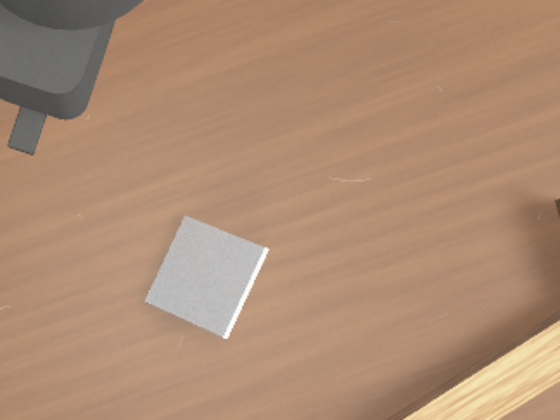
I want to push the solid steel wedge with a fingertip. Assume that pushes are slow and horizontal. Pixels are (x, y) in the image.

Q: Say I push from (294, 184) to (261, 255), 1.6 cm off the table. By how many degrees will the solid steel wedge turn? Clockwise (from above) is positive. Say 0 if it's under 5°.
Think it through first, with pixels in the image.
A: In the image, it goes mostly down.
The center of mass is at (215, 281).
The push's line passes right of the center of mass.
Pushing down, right of the center of mass, turns it clockwise.
Answer: 8
